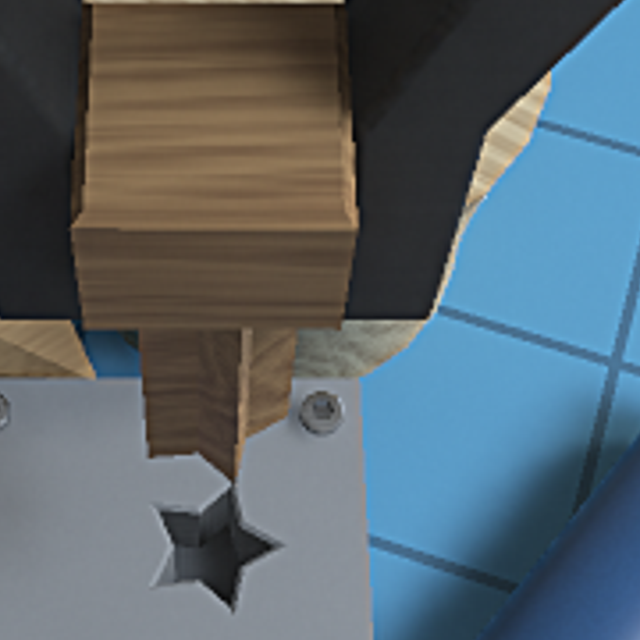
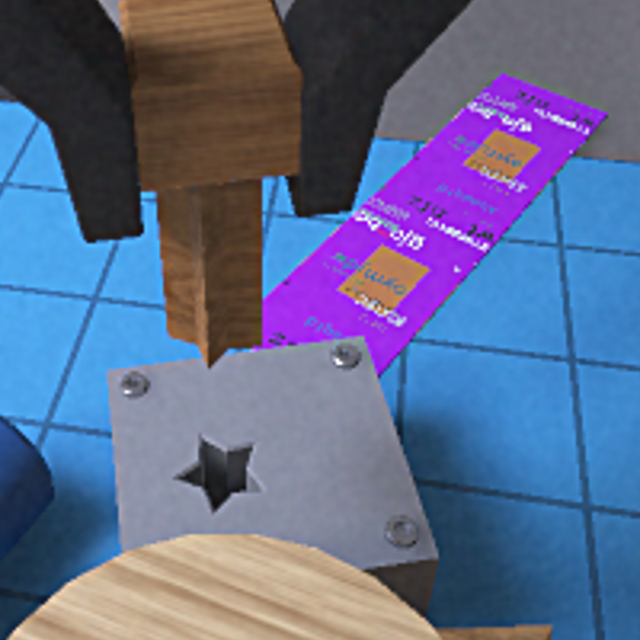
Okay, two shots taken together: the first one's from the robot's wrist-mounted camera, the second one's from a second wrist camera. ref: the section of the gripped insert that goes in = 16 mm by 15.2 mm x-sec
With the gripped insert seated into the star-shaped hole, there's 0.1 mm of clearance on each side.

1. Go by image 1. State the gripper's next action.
It's lined up and straight, so guide it straight in.
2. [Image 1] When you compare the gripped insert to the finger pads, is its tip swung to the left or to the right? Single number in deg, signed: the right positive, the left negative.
0
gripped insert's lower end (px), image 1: (211, 416)
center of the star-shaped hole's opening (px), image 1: (210, 545)
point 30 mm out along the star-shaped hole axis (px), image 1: (210, 457)
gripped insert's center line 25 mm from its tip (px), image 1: (212, 309)
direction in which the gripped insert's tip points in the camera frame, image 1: [0.00, 0.52, 0.86]
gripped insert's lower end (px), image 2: (217, 330)
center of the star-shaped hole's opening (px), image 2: (222, 471)
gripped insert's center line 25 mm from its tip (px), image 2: (212, 221)
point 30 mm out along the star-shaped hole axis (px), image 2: (218, 373)
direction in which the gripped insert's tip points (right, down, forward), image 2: [0.03, 0.77, 0.64]
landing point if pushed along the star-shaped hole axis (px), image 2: (222, 471)
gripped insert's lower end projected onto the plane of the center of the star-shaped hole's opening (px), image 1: (210, 544)
